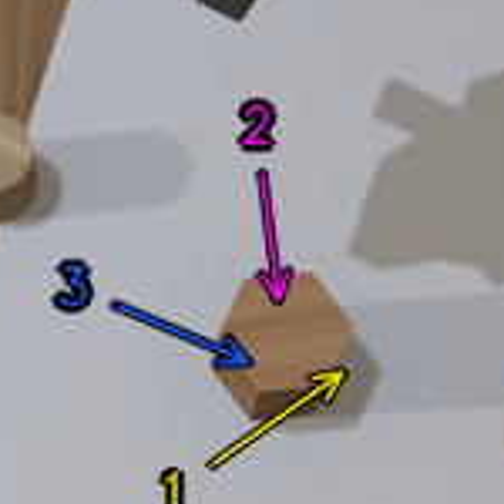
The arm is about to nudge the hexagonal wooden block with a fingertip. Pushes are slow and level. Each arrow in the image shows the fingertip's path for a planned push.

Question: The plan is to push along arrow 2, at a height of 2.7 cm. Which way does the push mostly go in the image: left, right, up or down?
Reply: down

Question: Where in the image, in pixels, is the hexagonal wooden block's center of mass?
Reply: [280, 348]

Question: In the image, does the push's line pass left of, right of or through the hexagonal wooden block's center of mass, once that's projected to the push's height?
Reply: Through it

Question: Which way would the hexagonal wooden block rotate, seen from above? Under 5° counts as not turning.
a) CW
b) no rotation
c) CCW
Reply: b
